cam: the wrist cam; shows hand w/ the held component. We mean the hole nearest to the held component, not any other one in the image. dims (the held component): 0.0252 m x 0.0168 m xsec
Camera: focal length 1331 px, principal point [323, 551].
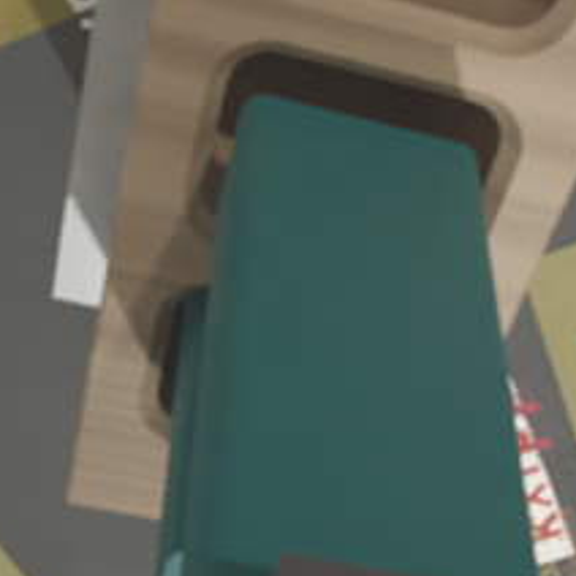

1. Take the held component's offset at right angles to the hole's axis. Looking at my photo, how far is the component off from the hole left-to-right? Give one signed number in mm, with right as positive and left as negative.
-0.6 mm

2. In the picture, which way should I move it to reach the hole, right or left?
right

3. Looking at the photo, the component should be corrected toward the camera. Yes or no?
Yes

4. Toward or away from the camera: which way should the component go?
Toward the camera

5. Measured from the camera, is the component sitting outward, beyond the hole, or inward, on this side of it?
Outward
